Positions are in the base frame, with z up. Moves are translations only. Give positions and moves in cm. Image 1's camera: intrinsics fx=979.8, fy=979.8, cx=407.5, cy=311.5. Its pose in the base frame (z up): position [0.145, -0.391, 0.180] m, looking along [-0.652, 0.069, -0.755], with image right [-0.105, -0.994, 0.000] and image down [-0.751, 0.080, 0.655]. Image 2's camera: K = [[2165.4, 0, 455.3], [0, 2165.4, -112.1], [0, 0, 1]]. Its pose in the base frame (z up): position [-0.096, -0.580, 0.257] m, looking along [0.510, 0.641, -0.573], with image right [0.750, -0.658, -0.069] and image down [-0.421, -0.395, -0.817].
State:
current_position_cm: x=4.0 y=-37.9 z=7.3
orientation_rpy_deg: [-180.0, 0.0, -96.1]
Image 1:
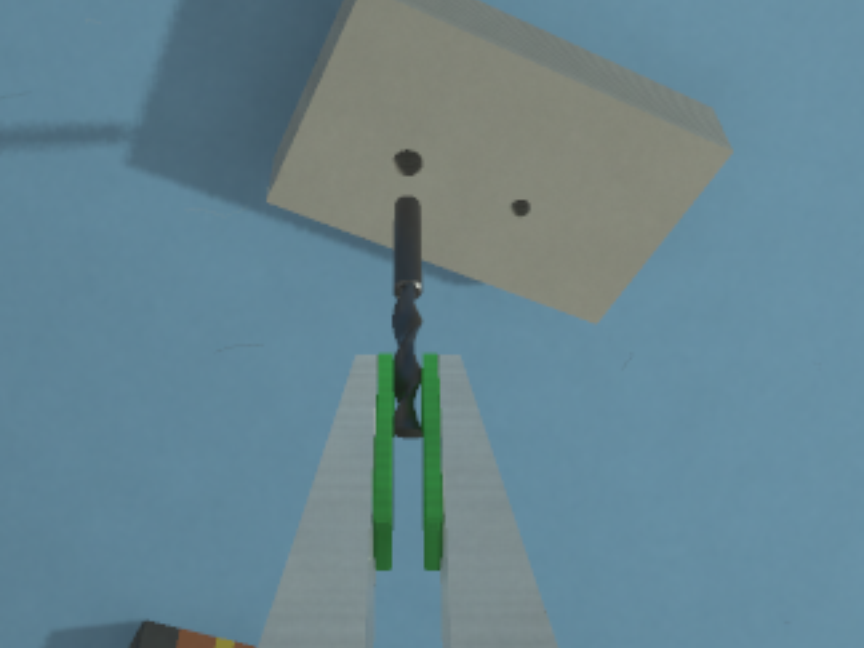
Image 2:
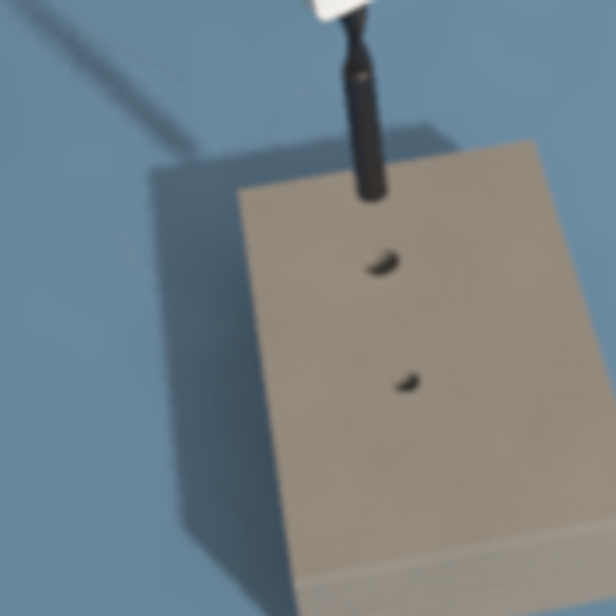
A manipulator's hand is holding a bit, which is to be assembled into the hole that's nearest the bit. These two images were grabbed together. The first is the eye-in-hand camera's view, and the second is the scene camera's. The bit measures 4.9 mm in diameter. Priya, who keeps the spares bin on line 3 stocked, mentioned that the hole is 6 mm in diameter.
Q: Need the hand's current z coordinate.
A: 7.3 cm
